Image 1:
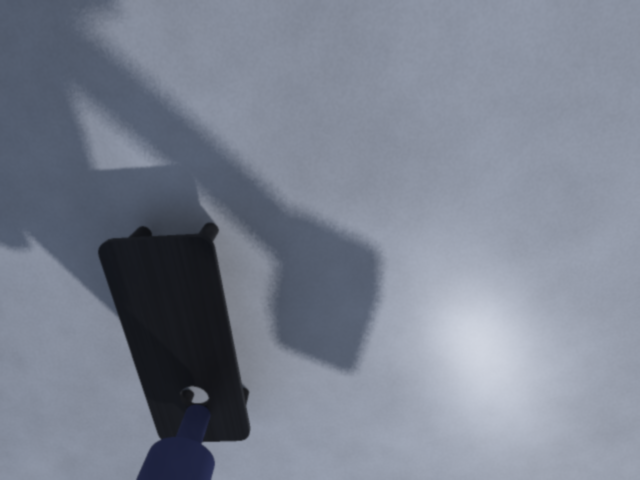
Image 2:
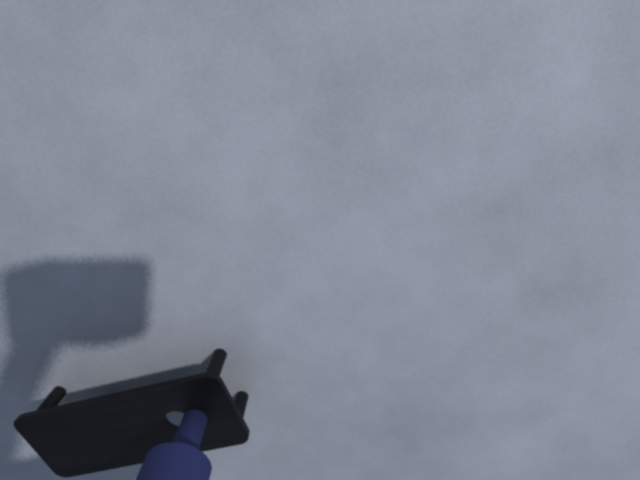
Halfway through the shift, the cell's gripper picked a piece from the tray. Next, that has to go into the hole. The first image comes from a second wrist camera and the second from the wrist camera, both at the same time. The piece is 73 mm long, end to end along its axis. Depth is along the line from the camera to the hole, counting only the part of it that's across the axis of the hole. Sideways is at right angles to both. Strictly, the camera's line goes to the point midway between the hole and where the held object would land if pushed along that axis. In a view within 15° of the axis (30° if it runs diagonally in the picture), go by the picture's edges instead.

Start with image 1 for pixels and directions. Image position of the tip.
(198, 413)
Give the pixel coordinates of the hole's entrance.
(194, 397)
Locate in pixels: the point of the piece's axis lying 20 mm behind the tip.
(178, 467)
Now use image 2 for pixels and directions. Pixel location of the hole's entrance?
(177, 421)
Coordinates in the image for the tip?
(195, 417)
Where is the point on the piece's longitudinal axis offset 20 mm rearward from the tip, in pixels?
(176, 472)
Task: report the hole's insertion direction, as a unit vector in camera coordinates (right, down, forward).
[0.03, -0.43, 0.90]
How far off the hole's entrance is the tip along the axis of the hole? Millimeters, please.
0.2 mm
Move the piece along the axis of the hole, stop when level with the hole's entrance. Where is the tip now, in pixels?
(195, 417)
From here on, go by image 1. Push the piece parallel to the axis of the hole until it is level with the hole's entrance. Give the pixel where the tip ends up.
(198, 412)
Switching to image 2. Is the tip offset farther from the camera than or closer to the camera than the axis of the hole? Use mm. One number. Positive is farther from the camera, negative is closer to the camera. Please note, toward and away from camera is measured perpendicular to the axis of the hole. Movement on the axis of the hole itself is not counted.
-4.6
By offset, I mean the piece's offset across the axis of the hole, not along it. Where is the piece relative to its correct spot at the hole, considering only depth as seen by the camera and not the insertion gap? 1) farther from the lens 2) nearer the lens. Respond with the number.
2
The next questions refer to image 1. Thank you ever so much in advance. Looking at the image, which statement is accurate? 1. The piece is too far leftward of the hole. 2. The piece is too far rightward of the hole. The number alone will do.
2
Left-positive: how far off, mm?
-3.2 mm
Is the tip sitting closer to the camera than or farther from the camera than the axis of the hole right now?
farther
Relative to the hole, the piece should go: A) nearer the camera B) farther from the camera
A
